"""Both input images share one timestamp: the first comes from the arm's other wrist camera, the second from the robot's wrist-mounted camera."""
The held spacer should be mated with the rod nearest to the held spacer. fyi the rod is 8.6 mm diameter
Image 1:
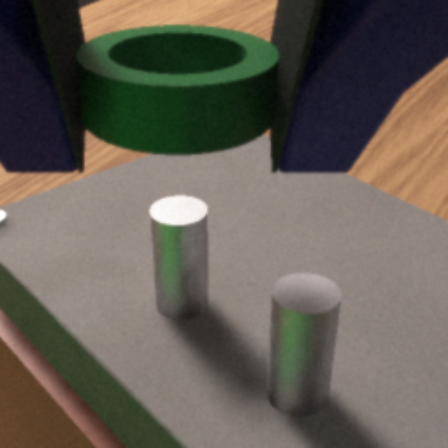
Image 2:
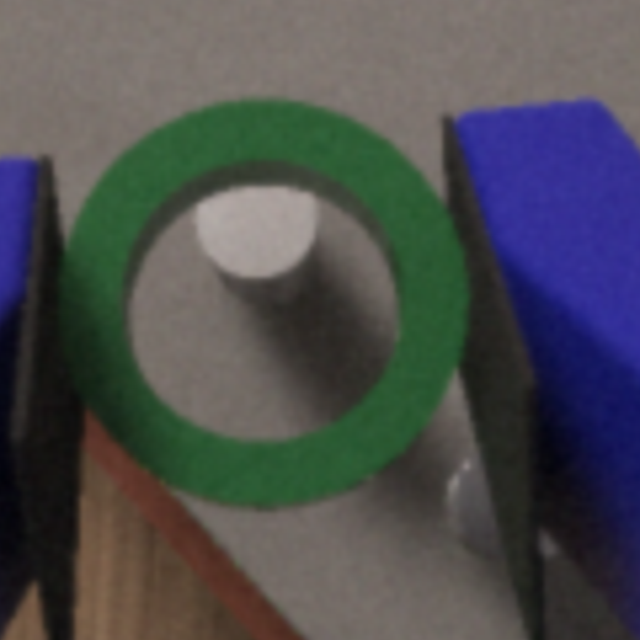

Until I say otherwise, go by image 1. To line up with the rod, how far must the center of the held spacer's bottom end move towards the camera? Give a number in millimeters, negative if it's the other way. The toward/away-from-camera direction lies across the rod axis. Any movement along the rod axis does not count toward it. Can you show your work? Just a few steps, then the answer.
Lower end at [177, 116], rod at [178, 210]
Gap along the axis ≈ 18.6 mm
Pushed straight on, it lands at [181, 242]
Its miss has a component of 32.7 px nearer to the camera
Scale that way ≈ 3.57 px/mm
Offset = 32.7 / 3.57 = 9.2 mm
=> -9.2

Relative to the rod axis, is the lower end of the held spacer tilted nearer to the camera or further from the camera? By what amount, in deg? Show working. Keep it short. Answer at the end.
Lower end at [177, 116]
10 mm back along its center line: [177, 34]
If it were straight, that would be at [174, 35]
The difference has a component of 0.6 px further from the camera
At about 2.61 px/mm, that's 0.6 / 2.61 = 0.2 mm
Its tail end leans asin(0.2 / 10) = 1° that way, so its lower end points nearer to the camera
=> 1 degree nearer

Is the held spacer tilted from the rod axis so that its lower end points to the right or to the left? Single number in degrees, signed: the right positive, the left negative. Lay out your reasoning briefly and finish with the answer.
Lower end at [177, 116]
10 mm back along its center line: [177, 34]
If it were straight, that would be at [174, 35]
The difference has a component of 2.8 px to the right
At about 8.56 px/mm, that's 2.8 / 8.56 = 0.3 mm
Its tail end leans asin(0.3 / 10) = 2° that way, so its lower end points to the left
=> -2
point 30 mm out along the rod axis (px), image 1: [171, 2]
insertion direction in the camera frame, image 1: [0.03, 0.81, 0.59]
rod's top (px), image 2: [256, 217]
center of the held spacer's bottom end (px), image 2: [264, 317]
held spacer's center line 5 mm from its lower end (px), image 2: [263, 306]
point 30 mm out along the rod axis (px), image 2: [232, 138]
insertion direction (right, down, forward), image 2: [0.06, 0.11, 0.99]
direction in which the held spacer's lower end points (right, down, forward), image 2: [0.03, 0.14, 0.99]
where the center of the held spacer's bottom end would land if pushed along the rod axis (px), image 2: [275, 345]

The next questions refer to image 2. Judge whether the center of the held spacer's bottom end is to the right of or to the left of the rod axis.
right
